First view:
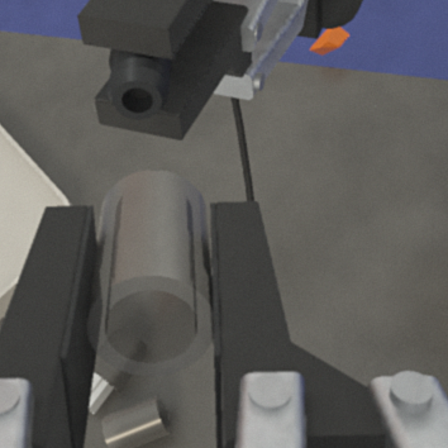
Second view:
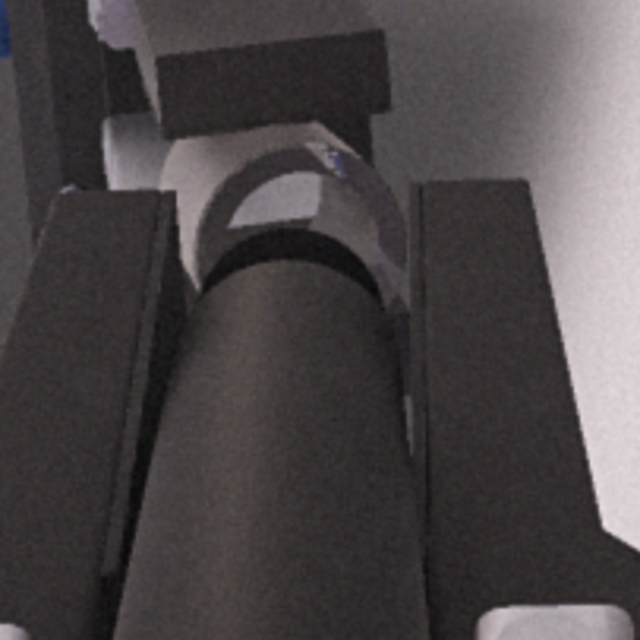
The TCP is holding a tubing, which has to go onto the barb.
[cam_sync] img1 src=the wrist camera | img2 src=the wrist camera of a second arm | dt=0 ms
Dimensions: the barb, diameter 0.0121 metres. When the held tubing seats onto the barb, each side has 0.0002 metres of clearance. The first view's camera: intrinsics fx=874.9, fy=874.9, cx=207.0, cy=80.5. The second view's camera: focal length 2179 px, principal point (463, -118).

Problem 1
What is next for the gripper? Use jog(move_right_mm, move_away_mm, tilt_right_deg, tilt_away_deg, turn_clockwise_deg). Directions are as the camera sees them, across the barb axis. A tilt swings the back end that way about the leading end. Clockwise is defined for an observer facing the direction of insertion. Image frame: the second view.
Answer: jog(-0.6, -5.0, 10, -4, 0)
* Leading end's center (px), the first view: (154, 214)
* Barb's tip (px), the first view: (137, 100)
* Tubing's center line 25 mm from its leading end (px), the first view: (151, 316)
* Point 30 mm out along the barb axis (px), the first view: (124, 209)
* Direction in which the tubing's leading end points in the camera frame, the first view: [-0.04, -0.42, 0.91]
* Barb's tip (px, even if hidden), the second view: (290, 307)
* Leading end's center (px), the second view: (302, 251)
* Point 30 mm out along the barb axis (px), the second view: (296, 193)
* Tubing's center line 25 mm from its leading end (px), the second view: (257, 196)
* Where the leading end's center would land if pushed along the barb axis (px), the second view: (297, 382)
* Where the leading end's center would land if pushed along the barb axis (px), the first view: (163, 100)

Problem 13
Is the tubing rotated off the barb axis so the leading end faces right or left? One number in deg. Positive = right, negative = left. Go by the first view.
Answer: -2

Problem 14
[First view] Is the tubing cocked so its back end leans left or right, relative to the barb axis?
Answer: Right

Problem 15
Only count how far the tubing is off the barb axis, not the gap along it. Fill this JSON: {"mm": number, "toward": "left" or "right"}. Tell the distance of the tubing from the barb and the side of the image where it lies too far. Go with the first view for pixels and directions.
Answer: {"mm": 5.0, "toward": "right"}
